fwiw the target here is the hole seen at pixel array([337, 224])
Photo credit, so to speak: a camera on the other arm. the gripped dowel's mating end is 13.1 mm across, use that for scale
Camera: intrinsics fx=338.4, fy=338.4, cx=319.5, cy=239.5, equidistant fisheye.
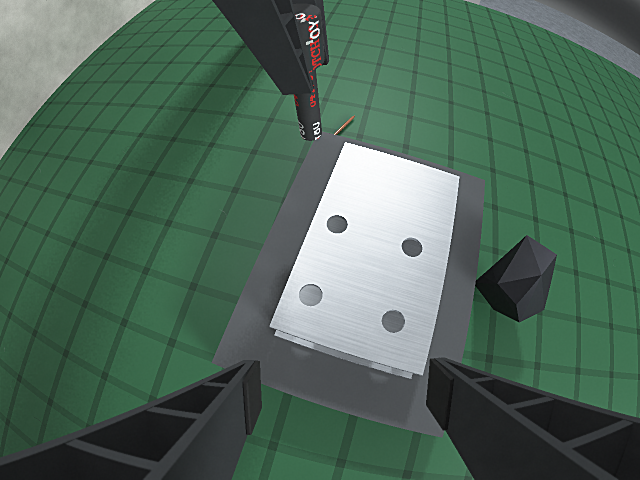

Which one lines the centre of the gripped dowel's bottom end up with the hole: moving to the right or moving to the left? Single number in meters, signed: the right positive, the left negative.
0.018
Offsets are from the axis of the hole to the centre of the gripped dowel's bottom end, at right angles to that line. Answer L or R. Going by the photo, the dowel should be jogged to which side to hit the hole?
R
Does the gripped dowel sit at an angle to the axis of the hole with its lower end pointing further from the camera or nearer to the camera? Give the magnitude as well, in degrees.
0 degrees
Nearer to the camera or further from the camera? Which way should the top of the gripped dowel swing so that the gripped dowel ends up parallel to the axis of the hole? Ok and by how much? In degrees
0 degrees
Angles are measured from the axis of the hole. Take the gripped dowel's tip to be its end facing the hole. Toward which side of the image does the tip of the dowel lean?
Right
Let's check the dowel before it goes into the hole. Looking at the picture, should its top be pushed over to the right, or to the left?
Right
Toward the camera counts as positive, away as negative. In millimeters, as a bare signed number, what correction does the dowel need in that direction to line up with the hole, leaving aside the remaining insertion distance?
39
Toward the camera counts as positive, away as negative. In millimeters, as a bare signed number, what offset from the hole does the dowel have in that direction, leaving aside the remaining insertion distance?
-39
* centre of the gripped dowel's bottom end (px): (311, 133)
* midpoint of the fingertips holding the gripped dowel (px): (307, 76)
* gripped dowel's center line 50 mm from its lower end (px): (301, 63)
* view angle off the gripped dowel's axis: 46 degrees
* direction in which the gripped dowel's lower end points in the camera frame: [0.07, 0.47, 0.88]
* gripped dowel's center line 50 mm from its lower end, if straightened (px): (310, 63)
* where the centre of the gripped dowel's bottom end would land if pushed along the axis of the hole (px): (311, 174)
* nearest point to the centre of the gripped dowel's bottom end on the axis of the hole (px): (341, 186)
